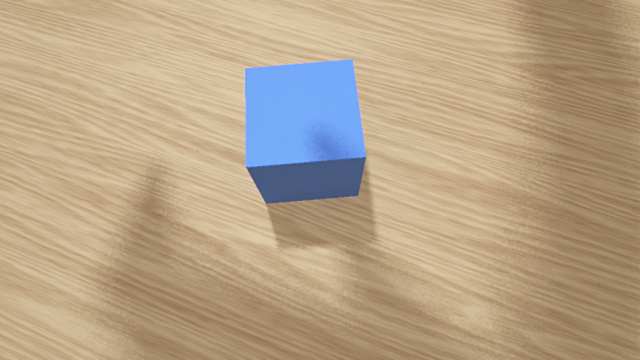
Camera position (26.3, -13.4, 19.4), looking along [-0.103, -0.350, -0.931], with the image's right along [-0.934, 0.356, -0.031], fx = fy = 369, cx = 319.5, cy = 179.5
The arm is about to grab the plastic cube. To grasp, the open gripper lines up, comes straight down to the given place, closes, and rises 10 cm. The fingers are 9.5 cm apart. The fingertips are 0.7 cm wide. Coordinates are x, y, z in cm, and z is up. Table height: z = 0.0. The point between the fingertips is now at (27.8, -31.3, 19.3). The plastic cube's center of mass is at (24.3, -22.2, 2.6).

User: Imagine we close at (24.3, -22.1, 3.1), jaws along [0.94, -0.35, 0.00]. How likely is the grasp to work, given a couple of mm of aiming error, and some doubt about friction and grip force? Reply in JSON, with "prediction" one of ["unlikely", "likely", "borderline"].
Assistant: {"prediction": "likely"}
